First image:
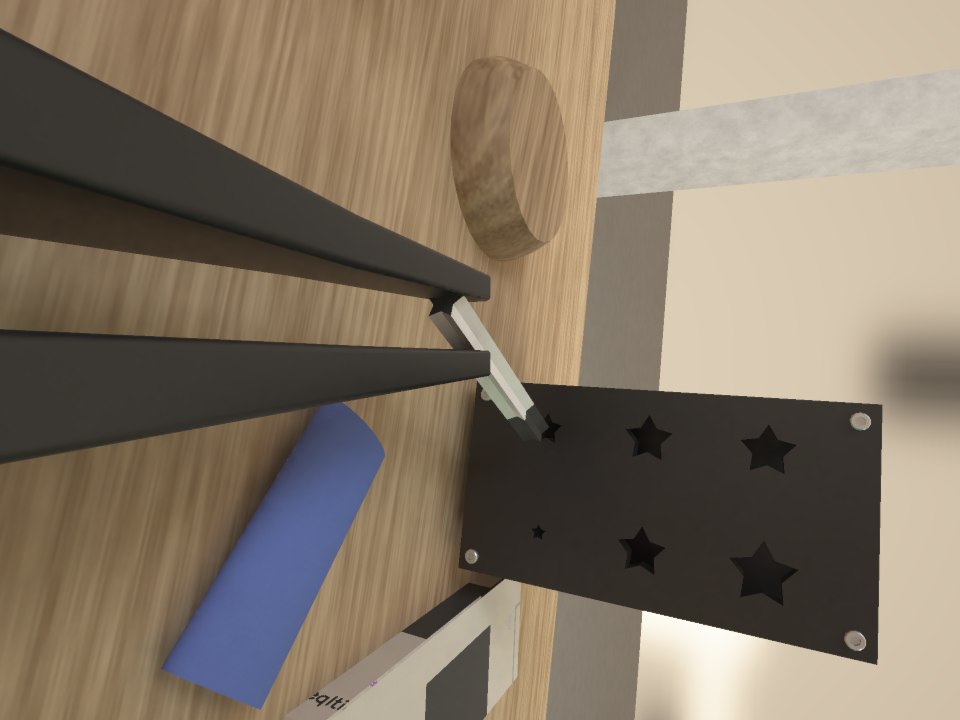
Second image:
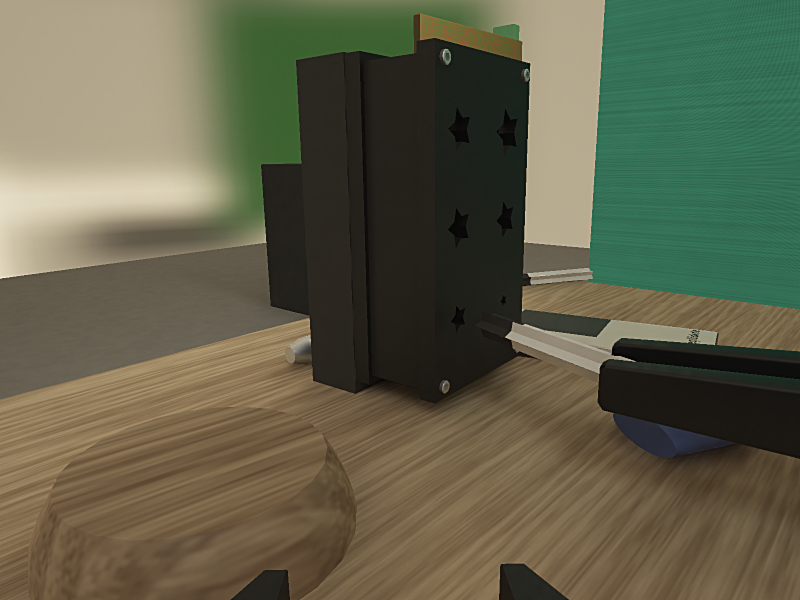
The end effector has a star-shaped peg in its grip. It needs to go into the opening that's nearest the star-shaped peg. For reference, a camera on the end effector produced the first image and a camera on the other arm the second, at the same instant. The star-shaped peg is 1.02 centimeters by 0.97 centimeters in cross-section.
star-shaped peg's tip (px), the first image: (534, 430)
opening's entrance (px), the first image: (546, 428)
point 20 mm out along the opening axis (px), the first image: (527, 426)
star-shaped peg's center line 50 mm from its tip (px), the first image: (483, 357)
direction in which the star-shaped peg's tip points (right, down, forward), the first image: [0.37, 0.51, 0.78]
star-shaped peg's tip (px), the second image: (486, 323)
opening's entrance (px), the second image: (458, 318)
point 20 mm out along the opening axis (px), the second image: (503, 326)
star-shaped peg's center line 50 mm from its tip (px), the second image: (582, 358)
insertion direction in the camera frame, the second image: [-0.79, -0.13, 0.60]
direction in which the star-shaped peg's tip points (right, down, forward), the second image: [-0.49, -0.19, 0.85]
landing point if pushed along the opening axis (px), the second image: (460, 318)
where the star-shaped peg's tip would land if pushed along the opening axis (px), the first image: (545, 431)
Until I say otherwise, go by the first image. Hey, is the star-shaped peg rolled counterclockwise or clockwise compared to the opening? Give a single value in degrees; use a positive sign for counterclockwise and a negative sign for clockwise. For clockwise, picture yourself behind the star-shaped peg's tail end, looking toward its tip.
+2
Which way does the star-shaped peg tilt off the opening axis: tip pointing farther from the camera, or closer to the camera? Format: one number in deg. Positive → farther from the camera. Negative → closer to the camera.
0
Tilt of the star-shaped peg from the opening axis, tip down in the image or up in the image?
down
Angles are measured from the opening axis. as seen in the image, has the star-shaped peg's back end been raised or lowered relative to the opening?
it's been raised.
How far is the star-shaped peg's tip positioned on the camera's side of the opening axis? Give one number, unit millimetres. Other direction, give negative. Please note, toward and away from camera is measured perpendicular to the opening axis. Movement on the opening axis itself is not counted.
-0.3
